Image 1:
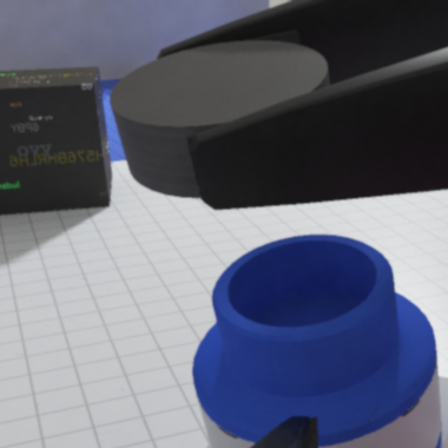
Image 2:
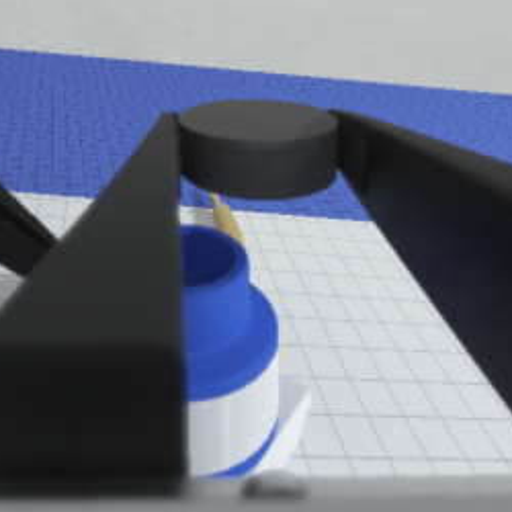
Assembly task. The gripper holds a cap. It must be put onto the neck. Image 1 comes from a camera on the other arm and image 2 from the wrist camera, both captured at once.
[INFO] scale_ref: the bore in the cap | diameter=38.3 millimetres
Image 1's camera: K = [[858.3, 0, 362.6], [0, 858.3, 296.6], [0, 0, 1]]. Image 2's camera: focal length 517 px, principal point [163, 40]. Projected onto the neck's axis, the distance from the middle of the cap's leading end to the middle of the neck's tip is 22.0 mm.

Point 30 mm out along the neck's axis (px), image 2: [178, 149]

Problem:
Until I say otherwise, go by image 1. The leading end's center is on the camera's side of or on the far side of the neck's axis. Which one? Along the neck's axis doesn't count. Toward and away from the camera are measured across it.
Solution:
Far side
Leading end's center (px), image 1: [233, 147]
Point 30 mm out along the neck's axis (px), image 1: [279, 147]
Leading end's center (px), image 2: [256, 168]
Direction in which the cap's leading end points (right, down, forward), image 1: [0.10, 0.81, 0.58]
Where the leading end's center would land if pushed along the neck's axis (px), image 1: [251, 237]
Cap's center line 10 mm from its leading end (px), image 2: [256, 134]
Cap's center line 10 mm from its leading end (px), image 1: [224, 102]
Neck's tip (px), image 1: [302, 280]
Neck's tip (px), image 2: [180, 254]

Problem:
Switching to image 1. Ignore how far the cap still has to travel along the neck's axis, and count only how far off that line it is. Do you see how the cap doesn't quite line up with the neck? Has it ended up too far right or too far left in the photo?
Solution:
It's ended up too far left.

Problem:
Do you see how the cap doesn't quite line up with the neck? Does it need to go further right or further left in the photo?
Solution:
It needs to go further right.
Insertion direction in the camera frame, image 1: [0.10, 0.81, 0.58]
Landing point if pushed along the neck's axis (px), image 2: [256, 242]

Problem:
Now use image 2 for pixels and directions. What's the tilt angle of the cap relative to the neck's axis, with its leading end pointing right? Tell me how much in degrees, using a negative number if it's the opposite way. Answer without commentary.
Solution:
0
